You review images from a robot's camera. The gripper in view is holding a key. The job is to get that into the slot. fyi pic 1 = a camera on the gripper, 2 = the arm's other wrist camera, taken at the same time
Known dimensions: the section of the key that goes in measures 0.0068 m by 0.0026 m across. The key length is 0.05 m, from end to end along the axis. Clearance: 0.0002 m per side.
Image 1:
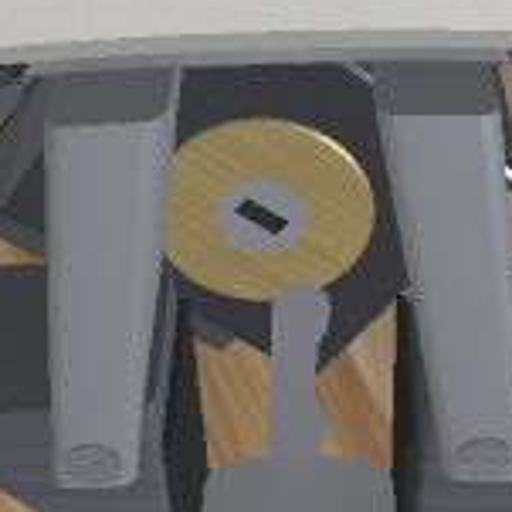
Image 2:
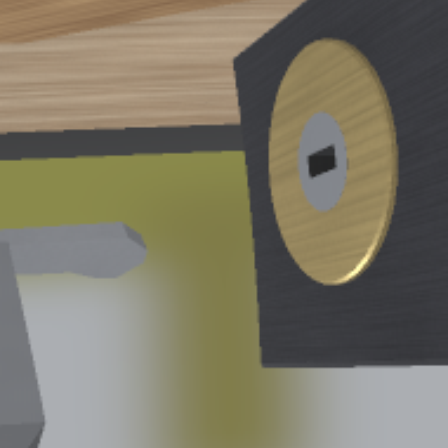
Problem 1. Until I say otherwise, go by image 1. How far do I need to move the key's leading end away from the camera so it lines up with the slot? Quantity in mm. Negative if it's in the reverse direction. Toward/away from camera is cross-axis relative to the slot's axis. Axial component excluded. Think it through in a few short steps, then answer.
Image 1: tip at (301, 290), slot at (261, 216)
Image 2: tip at (142, 248), slot at (321, 161)
Let g be the gap along the axis, d the offset away from image 1's camera, and s the offset to the right in image 1
s ≈ 5.5 mm
In image 1 it looks 8.7 mm out along the axis: 0.59 g + 0.81 d - 0.02 s = 8.7
In image 2 it looks 21.6 mm out along the axis: 0.86 g + 0.37 d + 0.36 s = 21.6
Solving: g = 26.4 mm, d = -8.4 mm
Answer: 8.4
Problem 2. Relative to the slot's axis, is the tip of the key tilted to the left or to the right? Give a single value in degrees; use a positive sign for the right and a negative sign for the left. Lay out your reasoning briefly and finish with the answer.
Tip at (301, 290)
30 mm back along its center line: (299, 463)
If it were straight, that would be at (299, 472)
The difference has a component of 0.7 px to the left
At about 9.58 px/mm, that's 0.7 / 9.58 = 0.1 mm
Its rear end leans asin(0.1 / 30) = 0° that way
Answer: 0
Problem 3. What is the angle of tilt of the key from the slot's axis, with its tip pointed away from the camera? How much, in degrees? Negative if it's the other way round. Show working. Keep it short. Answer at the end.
If it were straight, the key would be seen about 39° from end-on
It's seen about 37° from end-on
Its rear end leans 39 - 37 = 2° nearer to the camera, so its tip points further from the camera
Answer: 2
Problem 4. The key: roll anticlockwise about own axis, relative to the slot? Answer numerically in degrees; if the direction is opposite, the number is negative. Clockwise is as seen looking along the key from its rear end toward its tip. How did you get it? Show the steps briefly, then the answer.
Across its tip, its midline runs from (293, 290) to (310, 290)
Matched to the slot, that would run from (295, 286) to (308, 294)
So it's rolled about 38° anticlockwise
Answer: 38
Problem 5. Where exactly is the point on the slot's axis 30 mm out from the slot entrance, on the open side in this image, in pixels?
(254, 359)
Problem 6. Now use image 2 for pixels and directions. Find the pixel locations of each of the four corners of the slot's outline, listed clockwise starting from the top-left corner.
(307, 156), (334, 143), (337, 167), (310, 178)
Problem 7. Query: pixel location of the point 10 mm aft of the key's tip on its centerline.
(63, 254)
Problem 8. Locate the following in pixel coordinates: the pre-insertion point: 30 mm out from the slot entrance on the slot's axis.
(108, 165)
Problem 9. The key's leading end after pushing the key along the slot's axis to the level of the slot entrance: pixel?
(331, 239)
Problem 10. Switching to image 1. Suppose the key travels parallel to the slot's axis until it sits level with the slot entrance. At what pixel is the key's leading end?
(303, 168)
